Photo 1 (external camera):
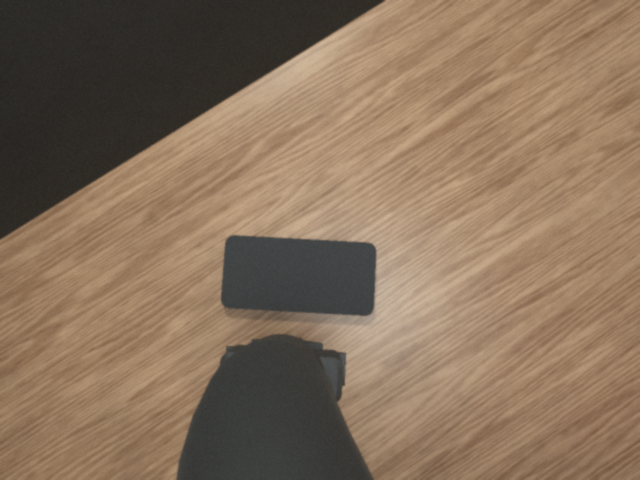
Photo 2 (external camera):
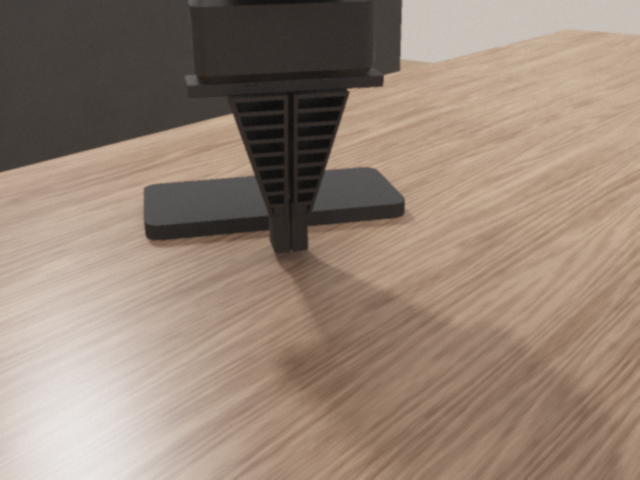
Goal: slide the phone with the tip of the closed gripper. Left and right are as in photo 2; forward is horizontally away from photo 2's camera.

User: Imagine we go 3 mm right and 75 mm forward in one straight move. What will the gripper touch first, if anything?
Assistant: The phone
